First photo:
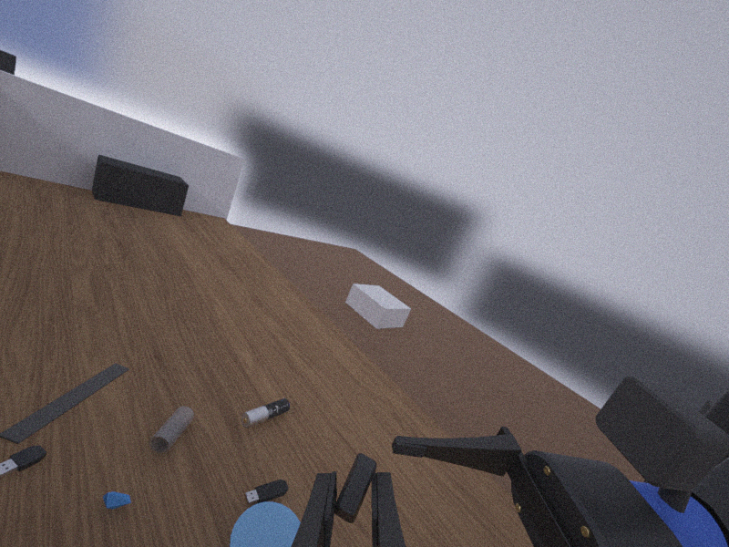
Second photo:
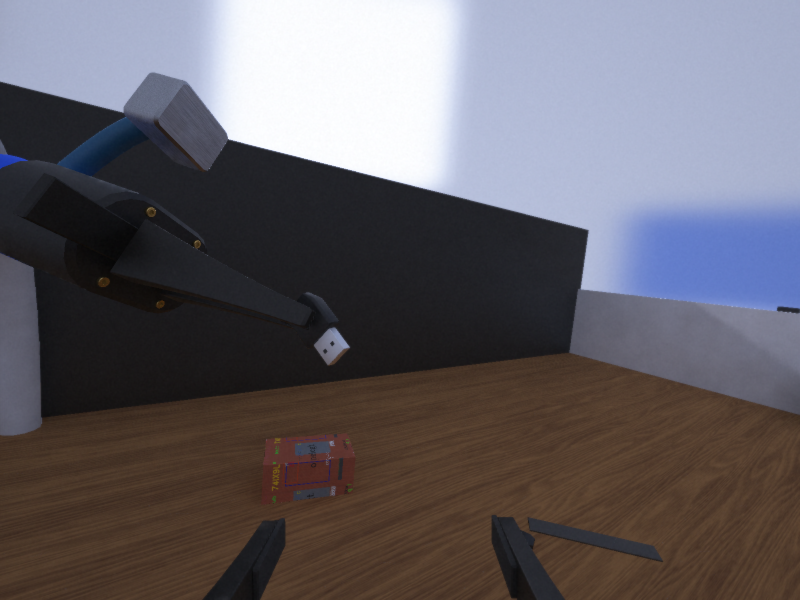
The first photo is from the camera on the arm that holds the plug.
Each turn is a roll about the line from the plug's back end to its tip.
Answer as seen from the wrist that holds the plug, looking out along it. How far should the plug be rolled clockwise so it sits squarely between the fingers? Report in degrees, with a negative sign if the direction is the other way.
-27

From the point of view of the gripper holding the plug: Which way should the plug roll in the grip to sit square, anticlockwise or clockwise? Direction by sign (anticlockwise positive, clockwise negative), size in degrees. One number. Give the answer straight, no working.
+27

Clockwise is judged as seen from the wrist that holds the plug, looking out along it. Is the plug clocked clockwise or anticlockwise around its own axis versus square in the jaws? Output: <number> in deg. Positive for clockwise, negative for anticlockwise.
+27

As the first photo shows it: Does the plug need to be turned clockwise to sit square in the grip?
no
